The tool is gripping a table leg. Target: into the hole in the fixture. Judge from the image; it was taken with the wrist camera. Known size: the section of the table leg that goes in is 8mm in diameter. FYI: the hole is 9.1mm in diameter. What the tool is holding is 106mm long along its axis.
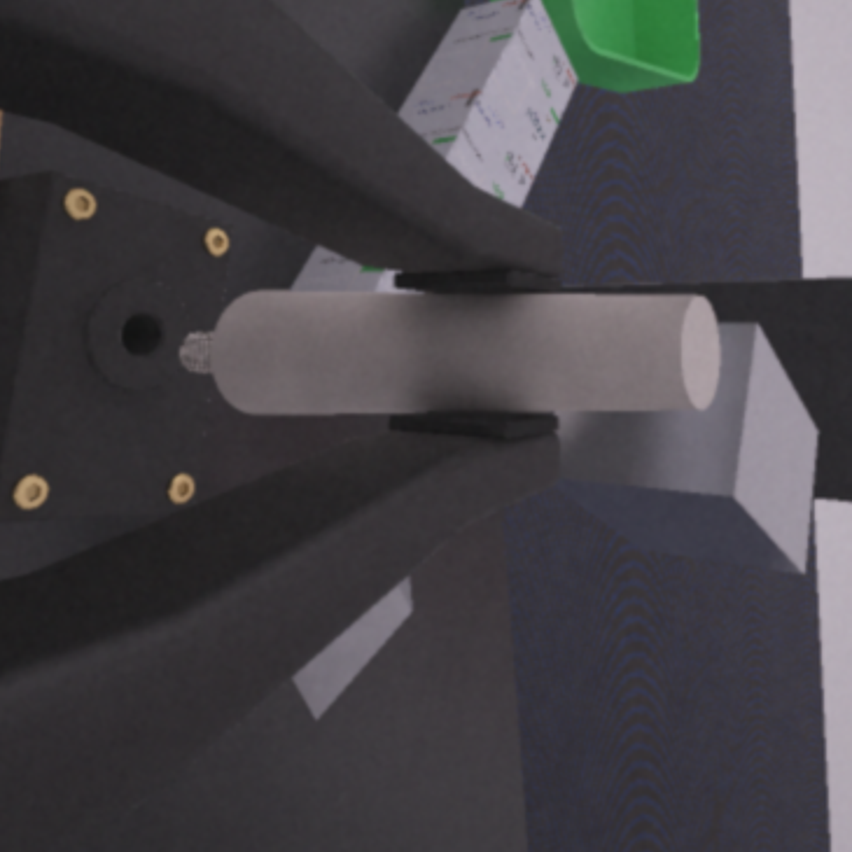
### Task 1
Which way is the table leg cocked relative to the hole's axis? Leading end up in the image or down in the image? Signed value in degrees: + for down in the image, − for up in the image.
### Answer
0.9
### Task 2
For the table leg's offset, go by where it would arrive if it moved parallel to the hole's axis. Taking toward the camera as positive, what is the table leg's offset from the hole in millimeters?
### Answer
-2 mm
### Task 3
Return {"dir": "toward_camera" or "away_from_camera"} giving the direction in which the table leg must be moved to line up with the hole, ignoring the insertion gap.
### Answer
{"dir": "toward_camera"}
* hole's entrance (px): (143, 335)
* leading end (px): (195, 352)
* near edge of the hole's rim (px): (123, 334)
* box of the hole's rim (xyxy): [123, 313, 162, 356]
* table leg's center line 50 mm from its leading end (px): (384, 352)
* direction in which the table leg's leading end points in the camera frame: [-0.85, 0.04, 0.52]
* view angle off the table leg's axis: 36.8°
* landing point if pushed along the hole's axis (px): (150, 351)
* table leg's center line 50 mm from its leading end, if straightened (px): (384, 356)
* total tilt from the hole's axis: 0.9°
